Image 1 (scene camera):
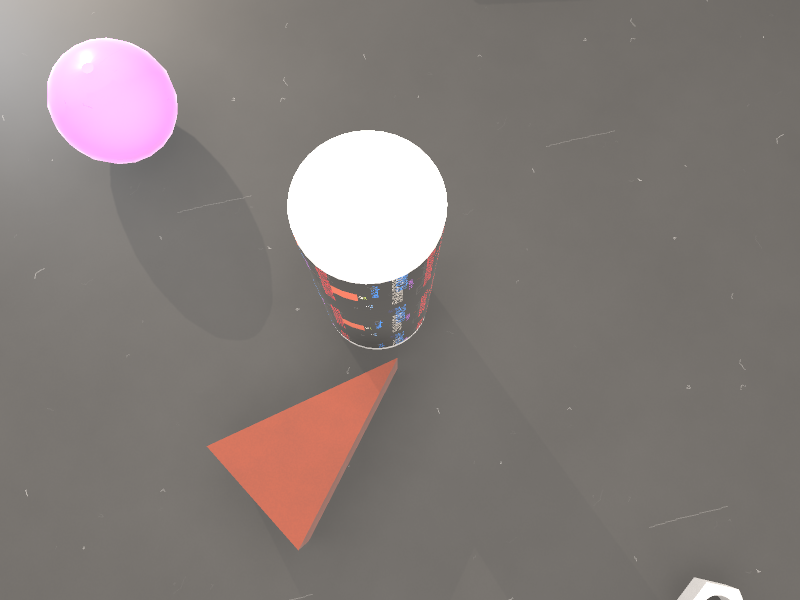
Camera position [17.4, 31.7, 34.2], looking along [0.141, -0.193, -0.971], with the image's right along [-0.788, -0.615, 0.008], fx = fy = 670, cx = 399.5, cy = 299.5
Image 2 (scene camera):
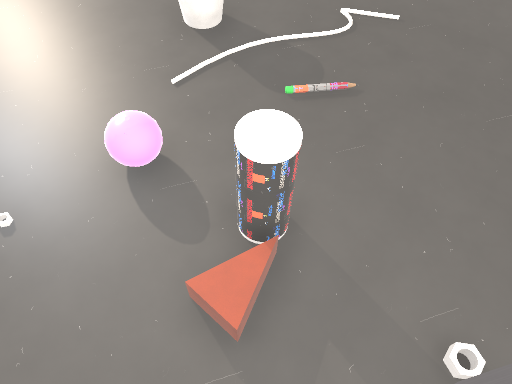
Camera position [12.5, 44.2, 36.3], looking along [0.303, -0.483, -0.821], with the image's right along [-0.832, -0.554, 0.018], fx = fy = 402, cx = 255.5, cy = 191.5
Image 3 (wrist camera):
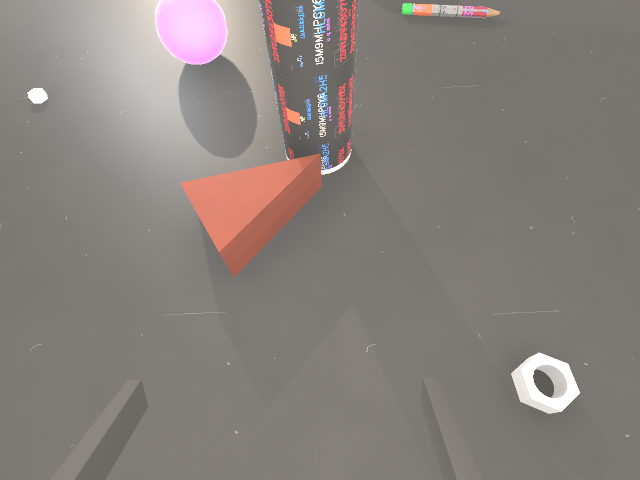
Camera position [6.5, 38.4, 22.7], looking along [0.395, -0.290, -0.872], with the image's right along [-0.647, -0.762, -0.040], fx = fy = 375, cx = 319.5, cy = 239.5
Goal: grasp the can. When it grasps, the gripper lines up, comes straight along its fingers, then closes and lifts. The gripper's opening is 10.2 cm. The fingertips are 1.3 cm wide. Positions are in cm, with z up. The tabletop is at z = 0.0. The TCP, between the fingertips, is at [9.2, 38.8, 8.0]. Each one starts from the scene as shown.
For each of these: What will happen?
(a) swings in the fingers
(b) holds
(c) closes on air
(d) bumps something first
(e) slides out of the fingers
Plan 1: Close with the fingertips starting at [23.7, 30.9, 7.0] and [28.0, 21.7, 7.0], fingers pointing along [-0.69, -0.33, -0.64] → e
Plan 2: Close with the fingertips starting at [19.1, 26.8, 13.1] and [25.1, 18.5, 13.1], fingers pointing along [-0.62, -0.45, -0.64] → e
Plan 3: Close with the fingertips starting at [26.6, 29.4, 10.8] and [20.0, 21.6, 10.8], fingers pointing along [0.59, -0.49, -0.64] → b
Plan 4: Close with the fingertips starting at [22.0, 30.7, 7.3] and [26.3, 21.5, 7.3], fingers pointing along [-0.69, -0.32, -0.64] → b
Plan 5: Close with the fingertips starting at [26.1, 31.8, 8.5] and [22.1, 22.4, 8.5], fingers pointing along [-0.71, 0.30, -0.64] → b
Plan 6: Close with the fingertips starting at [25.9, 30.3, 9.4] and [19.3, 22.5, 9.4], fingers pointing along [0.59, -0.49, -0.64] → b
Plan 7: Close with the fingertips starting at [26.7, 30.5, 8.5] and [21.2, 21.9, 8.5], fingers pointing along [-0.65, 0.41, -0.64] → b
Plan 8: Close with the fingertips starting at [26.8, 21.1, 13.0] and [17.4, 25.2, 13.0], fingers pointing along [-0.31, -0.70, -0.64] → e
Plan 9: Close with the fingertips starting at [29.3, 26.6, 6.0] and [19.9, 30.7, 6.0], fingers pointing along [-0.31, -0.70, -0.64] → c
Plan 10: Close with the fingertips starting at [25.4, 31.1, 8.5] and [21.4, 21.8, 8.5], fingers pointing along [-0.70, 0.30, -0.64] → b
